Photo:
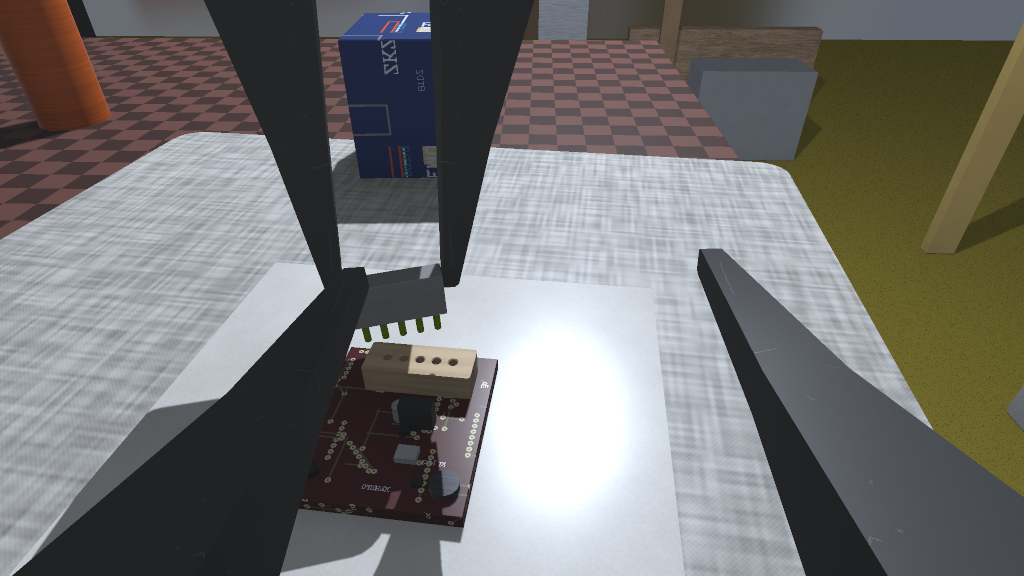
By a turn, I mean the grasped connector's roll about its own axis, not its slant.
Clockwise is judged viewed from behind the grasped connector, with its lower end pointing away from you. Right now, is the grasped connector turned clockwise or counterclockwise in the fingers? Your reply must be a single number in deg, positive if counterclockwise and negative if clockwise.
0
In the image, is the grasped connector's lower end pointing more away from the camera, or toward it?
Away
